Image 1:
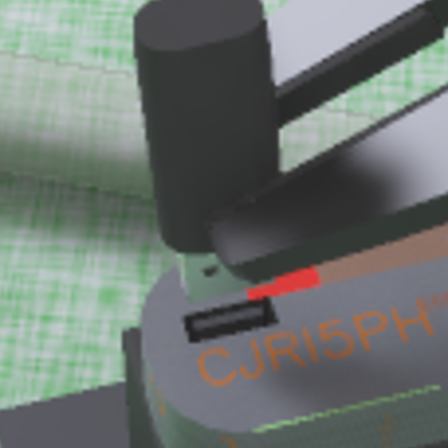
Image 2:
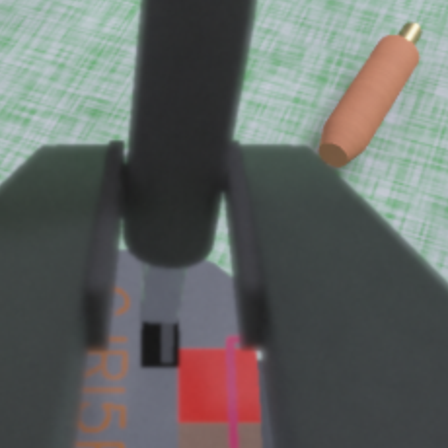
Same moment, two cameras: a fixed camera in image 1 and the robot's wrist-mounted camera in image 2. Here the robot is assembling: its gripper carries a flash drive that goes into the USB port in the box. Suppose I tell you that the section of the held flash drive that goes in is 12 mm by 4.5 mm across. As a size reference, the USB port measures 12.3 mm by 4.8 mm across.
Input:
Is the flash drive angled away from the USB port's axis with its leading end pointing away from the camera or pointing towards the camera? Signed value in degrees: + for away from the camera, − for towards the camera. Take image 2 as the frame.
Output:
-2
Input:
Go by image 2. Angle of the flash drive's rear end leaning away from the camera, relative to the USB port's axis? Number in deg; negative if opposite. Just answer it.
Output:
2
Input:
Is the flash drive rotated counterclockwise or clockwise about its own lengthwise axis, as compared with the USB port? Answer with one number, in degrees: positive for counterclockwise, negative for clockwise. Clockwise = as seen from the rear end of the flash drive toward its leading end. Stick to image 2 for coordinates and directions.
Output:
0
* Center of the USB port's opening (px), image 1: (230, 319)
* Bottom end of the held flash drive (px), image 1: (229, 282)
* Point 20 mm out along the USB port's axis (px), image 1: (228, 231)
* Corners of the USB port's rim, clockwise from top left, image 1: (181, 315), (269, 295), (279, 323), (190, 344)
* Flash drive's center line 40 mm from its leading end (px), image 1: (204, 68)
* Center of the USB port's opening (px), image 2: (160, 325)
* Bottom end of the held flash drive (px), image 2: (159, 282)
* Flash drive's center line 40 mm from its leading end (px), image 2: (195, 16)
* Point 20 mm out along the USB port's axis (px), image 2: (158, 223)
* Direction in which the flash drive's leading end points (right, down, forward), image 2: [-0.09, 0.71, 0.70]
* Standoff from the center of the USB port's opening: 8.8 mm
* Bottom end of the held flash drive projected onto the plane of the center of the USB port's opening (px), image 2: (159, 325)
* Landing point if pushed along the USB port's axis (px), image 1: (229, 320)
